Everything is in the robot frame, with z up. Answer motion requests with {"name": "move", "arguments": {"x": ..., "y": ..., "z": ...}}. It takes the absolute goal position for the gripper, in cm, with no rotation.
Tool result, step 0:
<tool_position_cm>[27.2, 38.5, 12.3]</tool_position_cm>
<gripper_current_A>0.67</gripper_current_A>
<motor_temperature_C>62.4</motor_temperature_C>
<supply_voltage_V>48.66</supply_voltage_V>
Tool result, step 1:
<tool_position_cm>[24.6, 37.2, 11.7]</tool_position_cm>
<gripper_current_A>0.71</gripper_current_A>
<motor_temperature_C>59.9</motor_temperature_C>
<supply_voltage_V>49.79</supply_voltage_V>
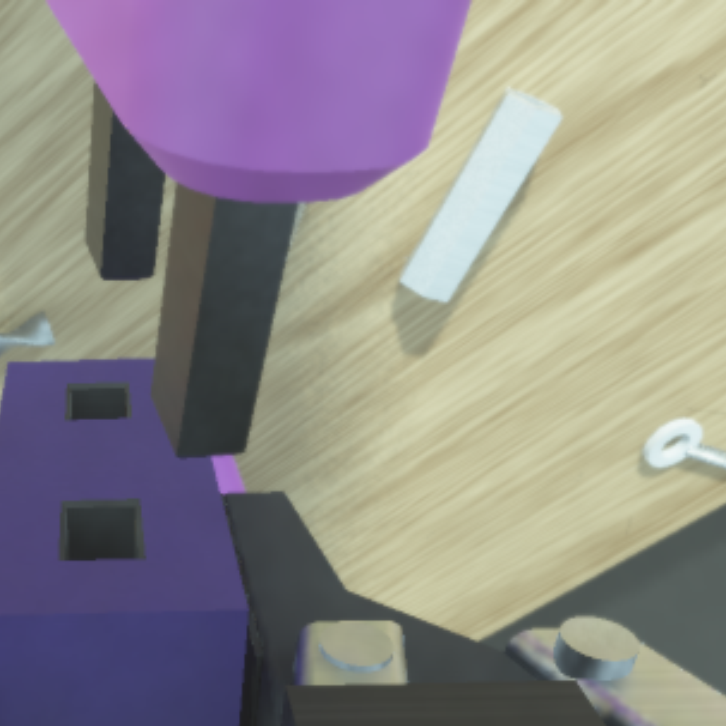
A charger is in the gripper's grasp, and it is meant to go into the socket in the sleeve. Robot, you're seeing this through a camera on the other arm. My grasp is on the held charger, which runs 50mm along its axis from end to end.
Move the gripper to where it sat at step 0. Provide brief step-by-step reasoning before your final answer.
Now at [24.6, 37.2, 11.7]
Move by [2.6, 1.3, 0.6]
x: 24.6 + 2.6 = 27.2
y: 37.2 + 1.3 = 38.5
z: 11.7 + 0.6 = 12.3
Final answer: {"name": "move", "arguments": {"x": 27.2, "y": 38.5, "z": 12.3}}
